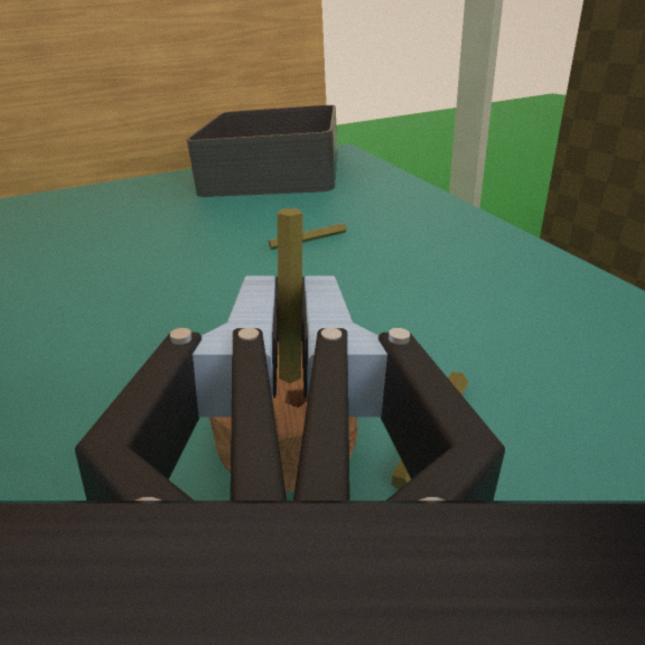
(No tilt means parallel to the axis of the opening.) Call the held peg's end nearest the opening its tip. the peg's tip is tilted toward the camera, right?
yes
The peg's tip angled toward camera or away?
toward
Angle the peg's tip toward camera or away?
away
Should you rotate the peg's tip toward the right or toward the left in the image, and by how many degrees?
Toward the right, 5°
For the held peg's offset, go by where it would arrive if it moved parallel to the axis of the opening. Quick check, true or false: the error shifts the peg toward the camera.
False
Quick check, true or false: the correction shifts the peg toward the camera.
True
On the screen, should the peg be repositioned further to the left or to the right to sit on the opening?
It should be repositioned further to the right.
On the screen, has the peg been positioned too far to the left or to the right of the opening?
It has been positioned too far to the left.
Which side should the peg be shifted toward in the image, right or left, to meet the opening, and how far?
Right, 1.4 mm
